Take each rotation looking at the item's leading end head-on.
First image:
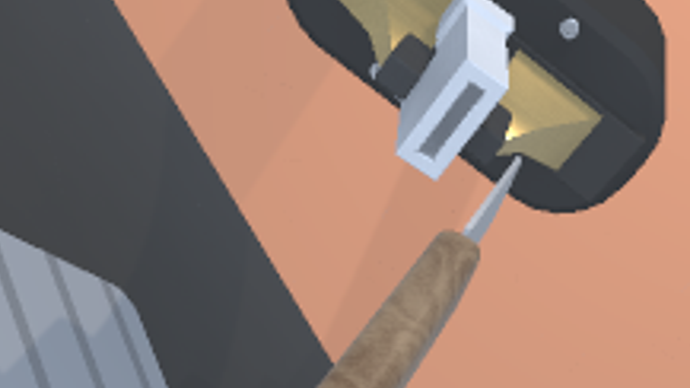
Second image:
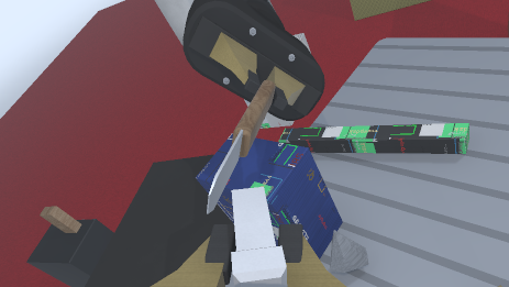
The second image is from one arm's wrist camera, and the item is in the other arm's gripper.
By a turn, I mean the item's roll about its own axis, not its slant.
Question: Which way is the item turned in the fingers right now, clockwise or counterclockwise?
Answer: Counterclockwise
